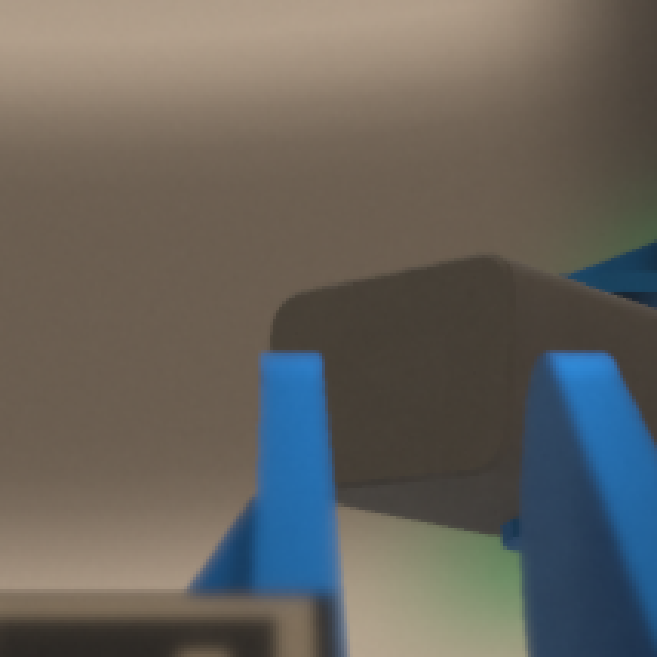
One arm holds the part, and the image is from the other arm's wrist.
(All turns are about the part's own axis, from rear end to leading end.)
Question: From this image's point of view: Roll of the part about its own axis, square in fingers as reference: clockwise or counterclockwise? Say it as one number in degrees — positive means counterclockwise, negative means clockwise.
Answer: -6.1

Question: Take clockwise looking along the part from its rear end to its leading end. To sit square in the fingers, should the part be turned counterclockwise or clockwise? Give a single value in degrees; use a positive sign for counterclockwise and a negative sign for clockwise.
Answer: -6.1

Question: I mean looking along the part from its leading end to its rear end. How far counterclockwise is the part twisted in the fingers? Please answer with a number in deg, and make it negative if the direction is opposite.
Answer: -6.1
